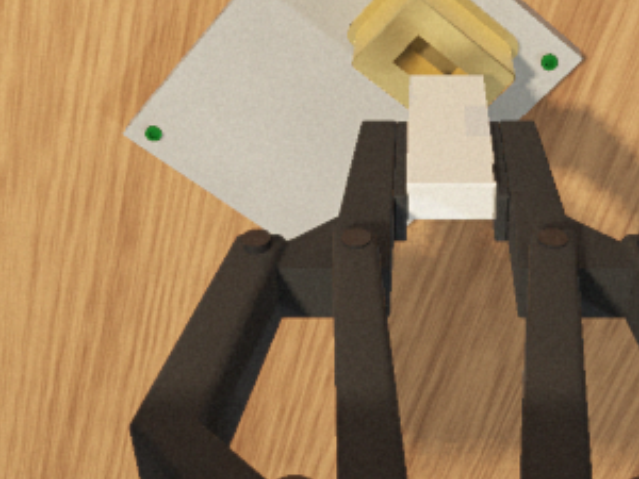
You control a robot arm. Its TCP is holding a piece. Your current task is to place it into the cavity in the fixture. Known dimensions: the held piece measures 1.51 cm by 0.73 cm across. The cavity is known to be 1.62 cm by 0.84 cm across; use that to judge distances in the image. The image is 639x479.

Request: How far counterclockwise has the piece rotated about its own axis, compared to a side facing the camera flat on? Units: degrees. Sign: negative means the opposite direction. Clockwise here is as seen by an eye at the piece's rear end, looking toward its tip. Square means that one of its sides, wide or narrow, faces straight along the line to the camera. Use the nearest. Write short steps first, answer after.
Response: Across its tip, its midline runs from x=412, y=90 to x=480, y=90
Square to the camera, that would run from x=412, y=91 to x=480, y=88
So it's rolled about 3° clockwise
So: -3
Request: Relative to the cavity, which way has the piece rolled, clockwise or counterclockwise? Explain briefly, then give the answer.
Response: Across its tip, its midline runs from x=412, y=90 to x=480, y=90
Matched to the cavity, that would run from x=420, y=70 to x=471, y=110
So it's rolled about 41° counterclockwise
So: counterclockwise
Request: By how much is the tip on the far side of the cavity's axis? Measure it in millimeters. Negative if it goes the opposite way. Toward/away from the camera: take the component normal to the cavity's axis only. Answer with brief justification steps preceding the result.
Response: Tip at x=446, y=90, cavity at x=434, y=71
Gap along the axis ≈ 6.4 mm
Pushed straight in, it lands at x=445, y=76
Its miss has a component of 5.8 px to the far side
Scale that way ≈ 4.21 px/mm
Offset = 5.8 / 4.21 = 1.4 mm
So: 1.4
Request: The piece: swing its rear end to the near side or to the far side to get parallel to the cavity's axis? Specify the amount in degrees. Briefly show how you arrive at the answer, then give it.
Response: If it were straight, the piece would be seen about 27° from end-on
It's seen about 27° from end-on
Its rear end leans 27 - 27 = 0°
So: 0°
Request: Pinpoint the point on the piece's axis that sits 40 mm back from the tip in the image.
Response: x=450, y=197
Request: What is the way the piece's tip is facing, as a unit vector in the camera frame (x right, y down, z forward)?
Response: [0.00, -0.49, 0.87]
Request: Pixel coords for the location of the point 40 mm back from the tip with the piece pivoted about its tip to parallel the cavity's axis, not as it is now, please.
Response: x=450, y=197
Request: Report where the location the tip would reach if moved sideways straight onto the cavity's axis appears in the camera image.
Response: x=434, y=84
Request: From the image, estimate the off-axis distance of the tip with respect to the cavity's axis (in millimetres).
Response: 2.8 mm
